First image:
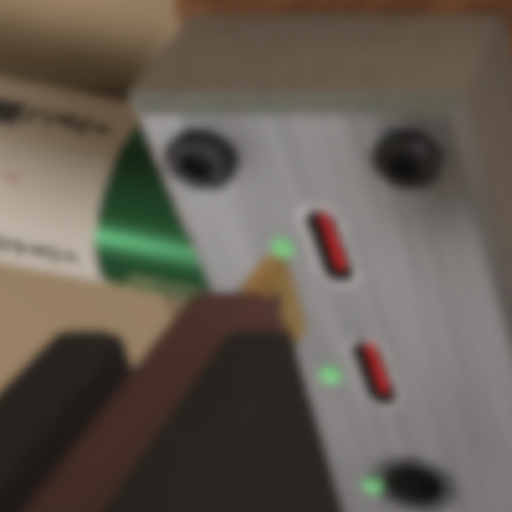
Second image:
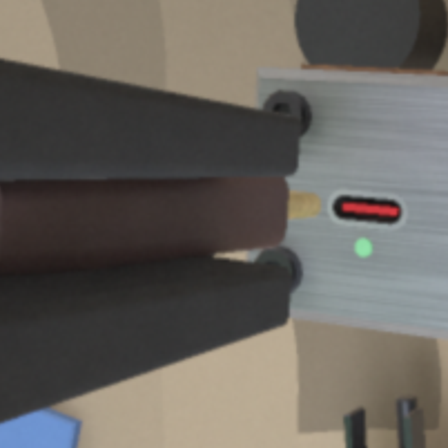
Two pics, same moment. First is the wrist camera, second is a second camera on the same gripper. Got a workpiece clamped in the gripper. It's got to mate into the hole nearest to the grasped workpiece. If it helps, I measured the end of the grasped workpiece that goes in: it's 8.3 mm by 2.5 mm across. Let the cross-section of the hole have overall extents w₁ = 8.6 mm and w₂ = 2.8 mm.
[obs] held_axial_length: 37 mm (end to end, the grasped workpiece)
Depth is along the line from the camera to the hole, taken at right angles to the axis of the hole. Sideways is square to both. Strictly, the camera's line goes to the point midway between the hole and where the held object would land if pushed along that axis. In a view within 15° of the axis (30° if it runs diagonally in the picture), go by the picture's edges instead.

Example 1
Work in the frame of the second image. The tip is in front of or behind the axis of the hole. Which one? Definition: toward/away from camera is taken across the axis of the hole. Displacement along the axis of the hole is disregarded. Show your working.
The second image: tip at (289, 202), hole at (367, 209)
The first image: tip at (284, 294), hole at (329, 246)
Let g be the gap along the axis, d the offset away from the second image's camera, and s the offset downward in the second image
s ≈ -1.7 mm
In the second image it looks 7.7 mm out along the axis: 0.44 g + 0.9 d + 0.02 s = 7.7
In the first image it looks 5.0 mm out along the axis: 0.73 g - 0.48 d + 0.49 s = 5.0
Solving: g = 10.3 mm, d = 3.5 mm
=> behind
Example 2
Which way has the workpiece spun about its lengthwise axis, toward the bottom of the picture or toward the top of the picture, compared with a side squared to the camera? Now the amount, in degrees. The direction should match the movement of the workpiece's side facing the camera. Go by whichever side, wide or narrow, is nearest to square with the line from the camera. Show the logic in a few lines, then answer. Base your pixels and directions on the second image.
Across its tip, its midline runs from (288, 214) to (290, 190)
Square to the camera, that would run from (290, 214) to (288, 190)
So it's rolled about 8° toward the bottom of the picture
=> down, 8 deg
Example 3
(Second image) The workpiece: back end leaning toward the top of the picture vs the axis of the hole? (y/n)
yes
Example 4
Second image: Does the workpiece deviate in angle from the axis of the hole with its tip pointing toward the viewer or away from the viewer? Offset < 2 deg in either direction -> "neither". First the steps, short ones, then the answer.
If it were straight, the workpiece would be seen about 31° from end-on
It's seen about 38° from end-on
Its back end leans 38 - 31 = 7° away from the viewer, so its tip points toward the viewer
=> toward
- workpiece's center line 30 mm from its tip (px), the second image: (32, 216)
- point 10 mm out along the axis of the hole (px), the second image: (323, 215)
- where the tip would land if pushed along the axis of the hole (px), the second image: (337, 197)
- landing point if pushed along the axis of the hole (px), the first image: (329, 214)
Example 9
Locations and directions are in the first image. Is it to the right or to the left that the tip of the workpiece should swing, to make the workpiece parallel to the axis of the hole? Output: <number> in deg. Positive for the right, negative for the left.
-4
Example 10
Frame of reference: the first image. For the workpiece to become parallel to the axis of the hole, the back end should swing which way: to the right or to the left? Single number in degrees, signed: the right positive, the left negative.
4
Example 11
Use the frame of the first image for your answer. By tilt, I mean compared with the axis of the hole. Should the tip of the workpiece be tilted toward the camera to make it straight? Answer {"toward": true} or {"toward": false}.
{"toward": true}
